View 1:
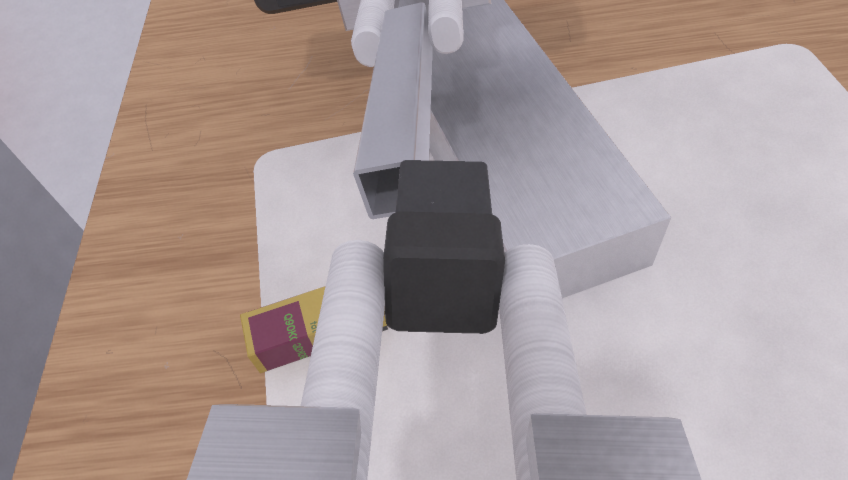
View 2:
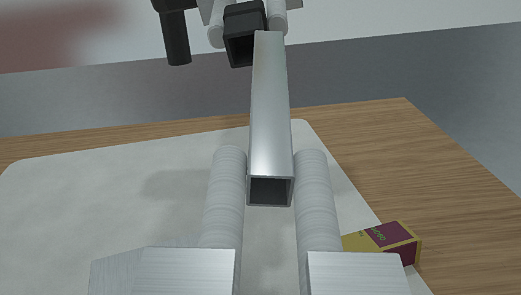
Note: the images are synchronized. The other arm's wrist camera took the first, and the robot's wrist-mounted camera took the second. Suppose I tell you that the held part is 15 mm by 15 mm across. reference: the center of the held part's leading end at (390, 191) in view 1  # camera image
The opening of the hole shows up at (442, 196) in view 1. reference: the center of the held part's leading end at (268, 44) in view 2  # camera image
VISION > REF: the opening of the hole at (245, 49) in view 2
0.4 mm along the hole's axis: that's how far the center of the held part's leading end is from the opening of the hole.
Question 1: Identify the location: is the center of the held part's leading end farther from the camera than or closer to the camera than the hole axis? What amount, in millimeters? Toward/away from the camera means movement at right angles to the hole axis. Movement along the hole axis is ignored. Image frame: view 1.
Closer, 0.4 mm
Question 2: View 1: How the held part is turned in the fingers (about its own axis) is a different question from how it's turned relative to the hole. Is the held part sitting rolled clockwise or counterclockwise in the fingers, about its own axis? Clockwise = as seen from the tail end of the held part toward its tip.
Clockwise
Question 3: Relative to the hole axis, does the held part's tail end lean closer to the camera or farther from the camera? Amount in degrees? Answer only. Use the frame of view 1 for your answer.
Closer, 1°
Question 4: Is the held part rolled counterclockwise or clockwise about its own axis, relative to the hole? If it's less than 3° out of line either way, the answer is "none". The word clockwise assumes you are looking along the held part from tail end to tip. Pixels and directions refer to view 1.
Clockwise
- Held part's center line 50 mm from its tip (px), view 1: (401, 93)
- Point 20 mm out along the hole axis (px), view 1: (442, 152)
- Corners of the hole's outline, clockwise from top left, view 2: (227, 38), (256, 33), (262, 60), (234, 65)
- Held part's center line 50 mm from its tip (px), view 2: (268, 99)
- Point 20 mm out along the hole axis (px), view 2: (243, 70)
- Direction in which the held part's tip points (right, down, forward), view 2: [0.02, -0.68, 0.74]
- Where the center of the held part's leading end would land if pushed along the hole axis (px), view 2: (268, 44)
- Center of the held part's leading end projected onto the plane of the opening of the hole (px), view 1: (390, 191)
